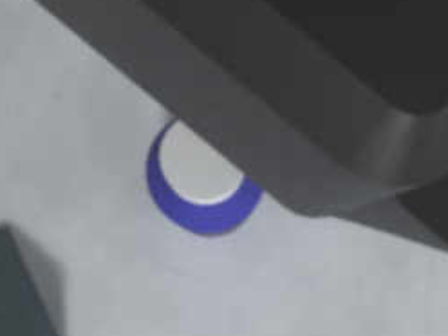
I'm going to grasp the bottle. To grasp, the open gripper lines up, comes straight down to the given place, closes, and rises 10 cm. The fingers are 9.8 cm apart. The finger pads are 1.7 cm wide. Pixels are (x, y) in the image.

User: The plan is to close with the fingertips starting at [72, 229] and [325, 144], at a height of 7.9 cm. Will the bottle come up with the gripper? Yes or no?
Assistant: Yes
